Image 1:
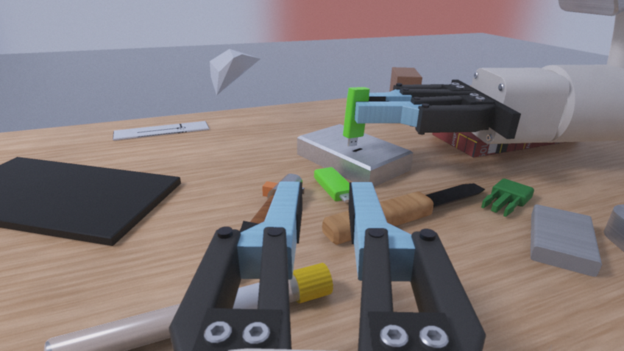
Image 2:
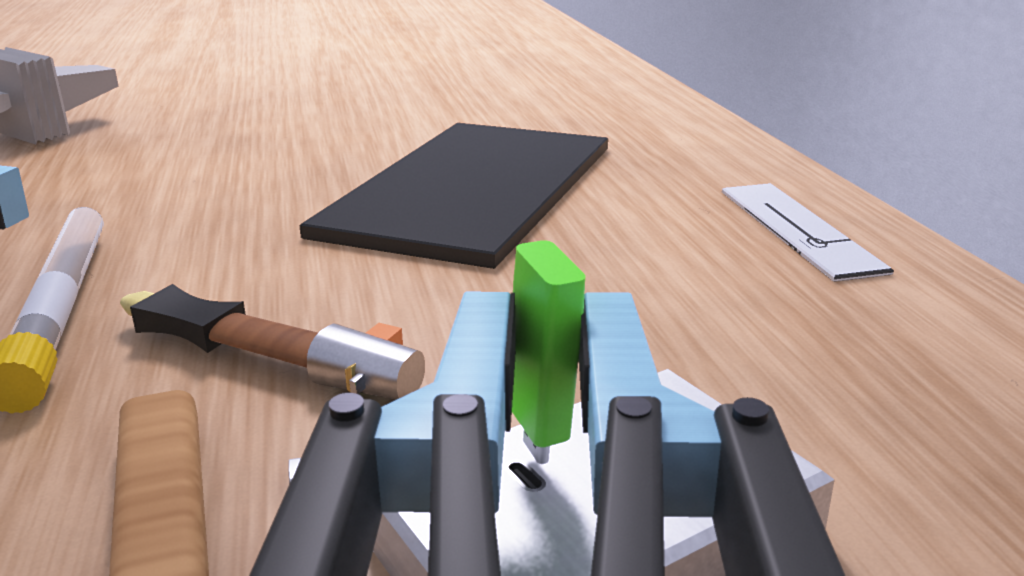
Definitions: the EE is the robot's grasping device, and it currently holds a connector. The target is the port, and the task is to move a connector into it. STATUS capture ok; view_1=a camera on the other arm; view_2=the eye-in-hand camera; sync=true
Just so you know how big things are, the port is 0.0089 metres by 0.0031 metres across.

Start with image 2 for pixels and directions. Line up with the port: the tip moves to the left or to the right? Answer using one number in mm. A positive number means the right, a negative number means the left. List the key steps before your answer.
Tip at [535, 451], port at [524, 475]
Gap along the axis ≈ 2.7 mm
Pushed straight in, it lands at [535, 462]
Its miss has a component of 10.9 px to the right
Scale that way ≈ 5.38 px/mm
Offset = 10.9 / 5.38 = 2.0 mm
Answer: -2.0
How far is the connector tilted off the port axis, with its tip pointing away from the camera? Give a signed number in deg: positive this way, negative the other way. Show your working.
If it were straight, the connector would be seen about 53° from end-on
It's seen about 50° from end-on
Its upper end leans 53 - 50 = 3° nearer to the camera, so its tip points further from the camera
Answer: 3
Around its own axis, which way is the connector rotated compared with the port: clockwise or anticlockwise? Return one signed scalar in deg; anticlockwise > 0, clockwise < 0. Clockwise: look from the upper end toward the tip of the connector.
-9
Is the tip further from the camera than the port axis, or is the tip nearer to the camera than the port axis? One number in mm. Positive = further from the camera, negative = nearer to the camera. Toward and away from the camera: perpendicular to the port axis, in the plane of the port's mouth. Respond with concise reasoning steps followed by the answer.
Image 2: tip at [535, 451], port at [524, 475]
Image 1: tip at [351, 145], port at [357, 150]
Let g be the gap along the axis, d the offset away from image 2's camera, and s the offset to the right in image 2
s ≈ 2.0 mm
In image 2 it looks 4.4 mm out along the axis: 0.79 g + 0.62 d = 4.4
In image 1 it looks -4.2 mm across the axis (right is positive): -0.96 d - 0.27 s = -4.2
Solving: g = 2.6 mm, d = 3.8 mm
Answer: 3.8
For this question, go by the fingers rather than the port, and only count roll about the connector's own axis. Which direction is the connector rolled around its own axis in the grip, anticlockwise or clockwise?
Anticlockwise
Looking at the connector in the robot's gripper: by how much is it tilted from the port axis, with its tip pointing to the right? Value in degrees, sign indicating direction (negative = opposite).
-3
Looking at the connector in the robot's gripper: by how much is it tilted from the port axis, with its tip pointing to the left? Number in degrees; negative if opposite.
3
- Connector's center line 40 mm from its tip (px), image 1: [359, 88]
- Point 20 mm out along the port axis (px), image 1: [359, 123]
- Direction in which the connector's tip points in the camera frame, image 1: [-0.08, 0.92, 0.39]
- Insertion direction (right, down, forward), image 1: [-0.02, 0.89, 0.46]
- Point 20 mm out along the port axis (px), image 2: [524, 382]
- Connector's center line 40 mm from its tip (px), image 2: [549, 263]
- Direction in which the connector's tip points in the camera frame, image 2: [-0.04, 0.86, 0.50]
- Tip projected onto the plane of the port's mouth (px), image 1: [351, 149]
